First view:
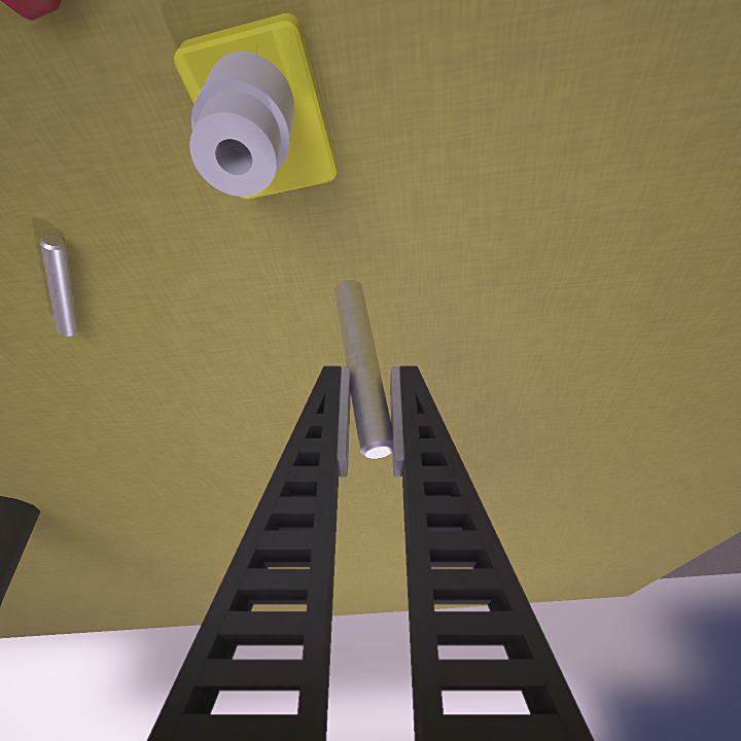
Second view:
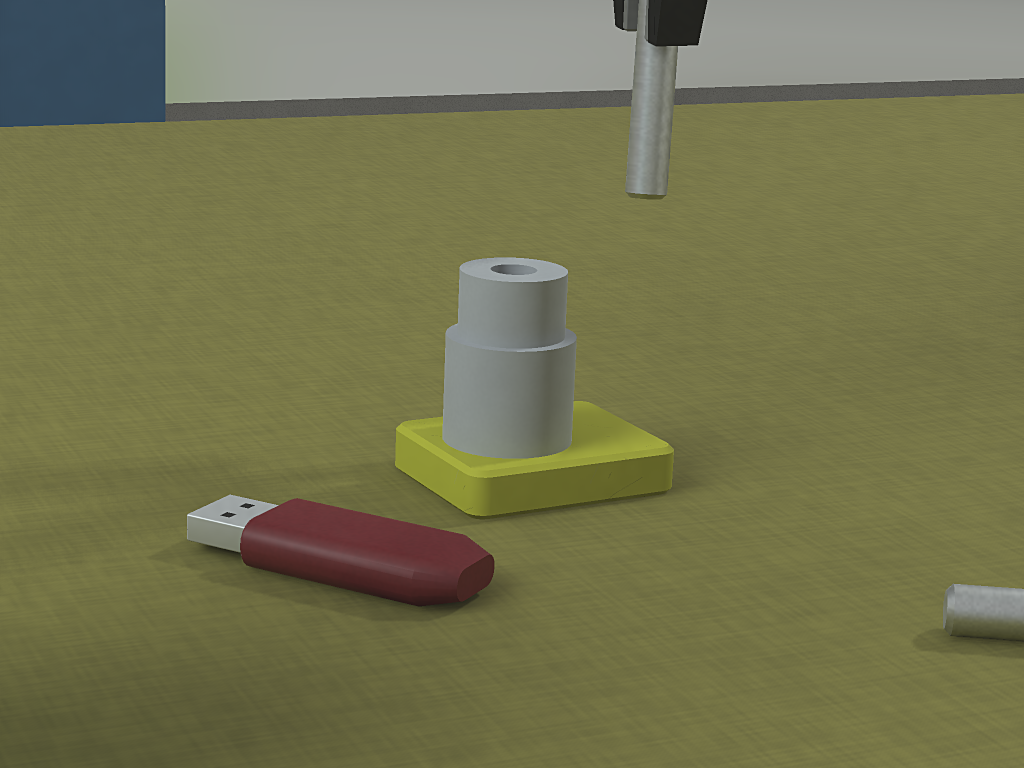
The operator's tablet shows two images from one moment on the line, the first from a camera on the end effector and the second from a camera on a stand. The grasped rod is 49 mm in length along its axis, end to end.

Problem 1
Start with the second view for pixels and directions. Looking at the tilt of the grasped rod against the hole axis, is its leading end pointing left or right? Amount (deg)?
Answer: 1 degree left

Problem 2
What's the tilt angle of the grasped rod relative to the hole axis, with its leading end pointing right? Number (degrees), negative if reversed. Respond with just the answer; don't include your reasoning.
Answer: -1

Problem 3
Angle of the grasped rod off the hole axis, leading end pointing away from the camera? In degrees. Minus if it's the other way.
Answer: -8

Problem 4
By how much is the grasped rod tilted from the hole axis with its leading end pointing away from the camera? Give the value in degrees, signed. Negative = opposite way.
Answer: -8

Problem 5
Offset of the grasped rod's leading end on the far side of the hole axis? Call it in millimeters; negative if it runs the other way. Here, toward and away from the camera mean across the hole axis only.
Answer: 33.5
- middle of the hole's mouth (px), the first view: (234, 157)
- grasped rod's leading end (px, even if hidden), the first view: (348, 287)
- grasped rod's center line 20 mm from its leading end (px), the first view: (358, 345)
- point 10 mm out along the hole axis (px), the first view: (226, 180)
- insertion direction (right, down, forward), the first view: [-0.04, -0.79, 0.61]
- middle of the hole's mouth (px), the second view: (513, 269)
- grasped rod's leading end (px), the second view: (645, 198)
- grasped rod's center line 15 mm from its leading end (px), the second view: (651, 116)
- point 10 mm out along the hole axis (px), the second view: (516, 212)
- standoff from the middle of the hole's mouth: 6.9 mm
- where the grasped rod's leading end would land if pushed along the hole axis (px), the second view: (643, 234)
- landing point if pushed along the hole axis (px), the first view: (347, 271)
